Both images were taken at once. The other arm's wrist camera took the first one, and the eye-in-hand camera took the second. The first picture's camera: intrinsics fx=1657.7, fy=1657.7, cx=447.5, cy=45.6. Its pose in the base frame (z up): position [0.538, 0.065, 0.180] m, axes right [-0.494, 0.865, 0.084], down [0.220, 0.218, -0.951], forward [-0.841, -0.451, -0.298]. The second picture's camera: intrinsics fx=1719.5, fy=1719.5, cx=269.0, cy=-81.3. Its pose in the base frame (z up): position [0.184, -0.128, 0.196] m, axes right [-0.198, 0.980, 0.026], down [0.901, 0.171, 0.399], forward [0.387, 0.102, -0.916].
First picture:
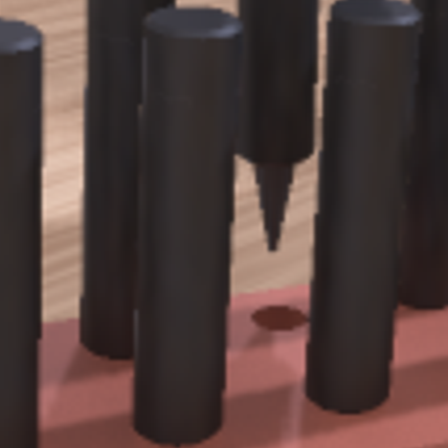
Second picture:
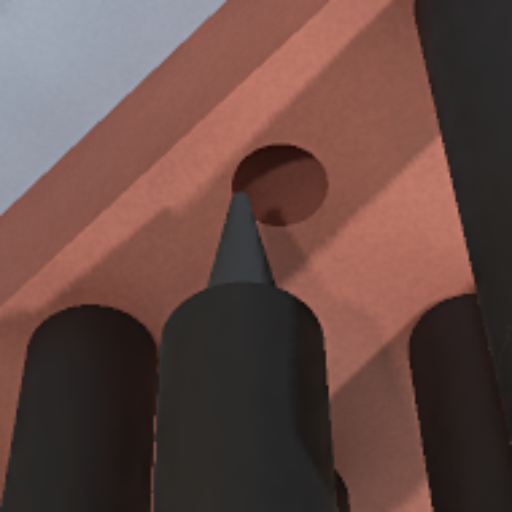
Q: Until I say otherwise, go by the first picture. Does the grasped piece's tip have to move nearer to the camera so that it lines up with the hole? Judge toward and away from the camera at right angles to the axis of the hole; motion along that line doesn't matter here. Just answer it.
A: Yes

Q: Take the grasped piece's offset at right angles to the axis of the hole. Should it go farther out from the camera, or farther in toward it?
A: Farther in toward the camera, 7 mm.

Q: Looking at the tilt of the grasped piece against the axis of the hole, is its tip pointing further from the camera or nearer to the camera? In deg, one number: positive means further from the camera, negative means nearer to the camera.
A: +4

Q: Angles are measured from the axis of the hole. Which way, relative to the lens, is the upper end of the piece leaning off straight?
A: Toward the lens

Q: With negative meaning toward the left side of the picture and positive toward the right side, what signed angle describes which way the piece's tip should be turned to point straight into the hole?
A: -2°
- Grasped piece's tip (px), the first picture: (272, 250)
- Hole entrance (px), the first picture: (279, 318)
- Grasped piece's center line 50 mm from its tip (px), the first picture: (277, 18)
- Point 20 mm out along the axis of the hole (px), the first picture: (285, 225)
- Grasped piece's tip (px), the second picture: (239, 199)
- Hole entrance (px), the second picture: (280, 185)
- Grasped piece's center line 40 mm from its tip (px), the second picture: (244, 483)
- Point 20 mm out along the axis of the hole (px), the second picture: (286, 289)
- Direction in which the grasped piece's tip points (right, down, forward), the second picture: [-0.03, -0.47, 0.88]
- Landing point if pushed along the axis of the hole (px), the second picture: (238, 143)
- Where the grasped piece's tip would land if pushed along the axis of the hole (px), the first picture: (269, 301)

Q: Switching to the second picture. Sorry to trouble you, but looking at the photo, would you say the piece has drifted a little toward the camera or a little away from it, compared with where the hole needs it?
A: toward

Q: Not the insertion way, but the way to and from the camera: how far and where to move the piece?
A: 6 mm farther from the camera
